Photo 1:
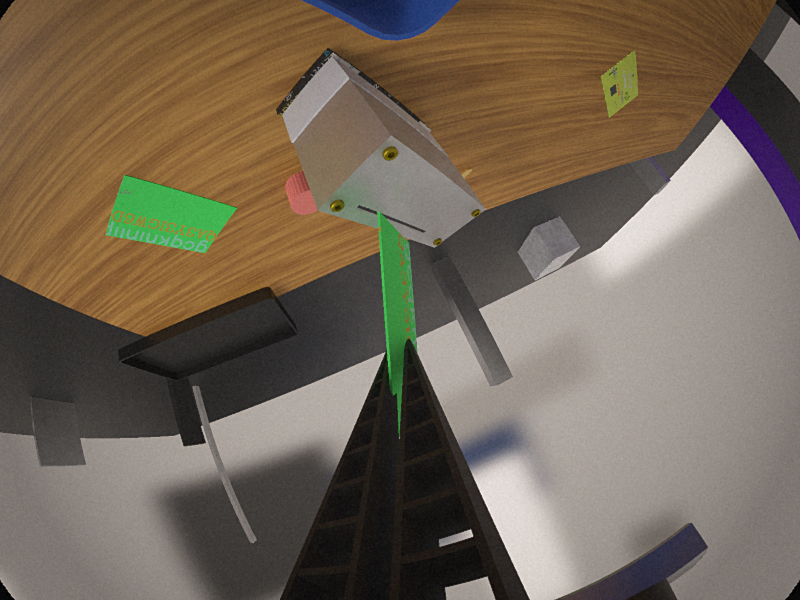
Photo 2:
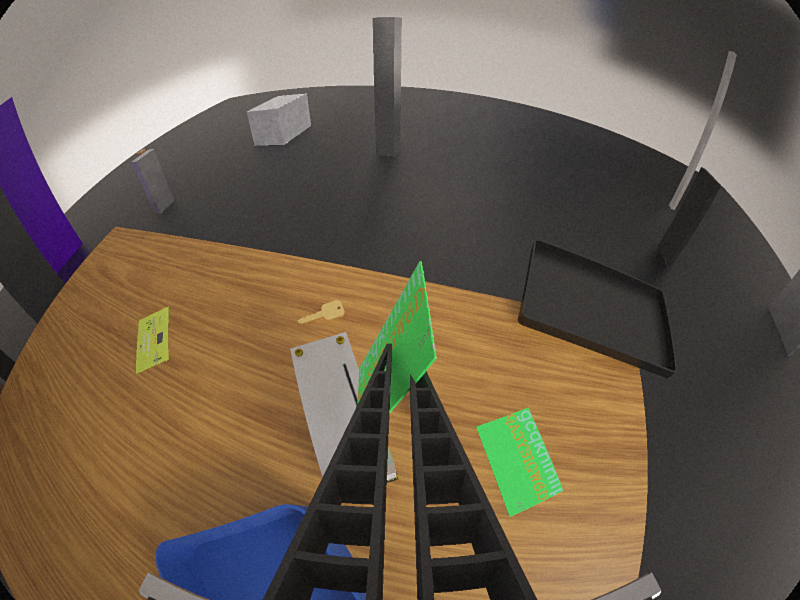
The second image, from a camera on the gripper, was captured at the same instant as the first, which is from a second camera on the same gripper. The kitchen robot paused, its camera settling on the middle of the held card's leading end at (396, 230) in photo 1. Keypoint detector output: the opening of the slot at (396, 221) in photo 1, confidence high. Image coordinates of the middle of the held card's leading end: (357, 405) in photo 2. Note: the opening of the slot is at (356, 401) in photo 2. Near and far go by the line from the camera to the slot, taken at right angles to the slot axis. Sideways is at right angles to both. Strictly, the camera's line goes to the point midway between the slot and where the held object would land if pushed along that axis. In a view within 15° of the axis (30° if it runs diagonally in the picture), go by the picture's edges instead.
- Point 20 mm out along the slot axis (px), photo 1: (414, 254)
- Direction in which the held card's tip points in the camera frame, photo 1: [-0.07, -1.00, 0.06]
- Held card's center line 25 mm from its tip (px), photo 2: (372, 384)
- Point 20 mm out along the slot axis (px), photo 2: (352, 389)
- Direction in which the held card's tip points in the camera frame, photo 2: [-0.40, 0.70, 0.60]
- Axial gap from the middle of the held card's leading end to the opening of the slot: 7 mm
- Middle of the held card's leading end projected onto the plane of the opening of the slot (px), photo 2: (359, 409)
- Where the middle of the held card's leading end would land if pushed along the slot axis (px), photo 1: (390, 218)
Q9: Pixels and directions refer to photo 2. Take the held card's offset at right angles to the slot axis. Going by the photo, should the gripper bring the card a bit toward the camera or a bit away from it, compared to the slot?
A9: A bit away from the camera, 5 mm.
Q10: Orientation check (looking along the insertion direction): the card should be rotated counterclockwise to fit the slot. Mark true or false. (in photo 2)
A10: True
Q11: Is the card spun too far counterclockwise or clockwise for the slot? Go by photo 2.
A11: Clockwise
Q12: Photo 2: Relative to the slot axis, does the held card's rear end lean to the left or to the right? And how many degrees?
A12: 25° right
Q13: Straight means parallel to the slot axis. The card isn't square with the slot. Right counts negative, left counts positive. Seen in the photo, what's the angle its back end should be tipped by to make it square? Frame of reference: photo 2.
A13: 25°
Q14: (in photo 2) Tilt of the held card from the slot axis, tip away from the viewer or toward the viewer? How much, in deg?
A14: 1° toward
